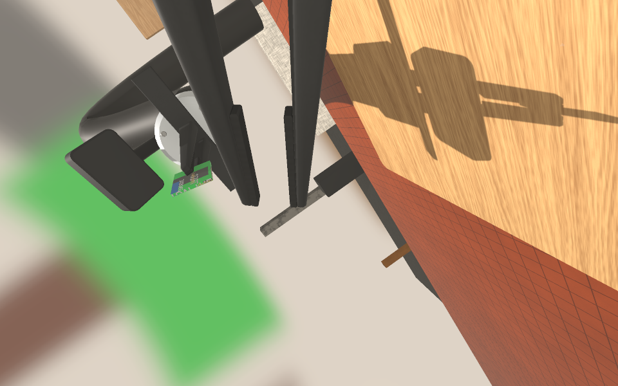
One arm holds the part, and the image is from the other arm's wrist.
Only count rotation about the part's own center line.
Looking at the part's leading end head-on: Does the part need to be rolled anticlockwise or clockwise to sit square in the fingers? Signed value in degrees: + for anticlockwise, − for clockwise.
14
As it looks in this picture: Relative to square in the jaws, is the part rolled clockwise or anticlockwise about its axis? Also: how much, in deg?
14° clockwise
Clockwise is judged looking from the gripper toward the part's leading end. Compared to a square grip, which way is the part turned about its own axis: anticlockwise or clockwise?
Anticlockwise
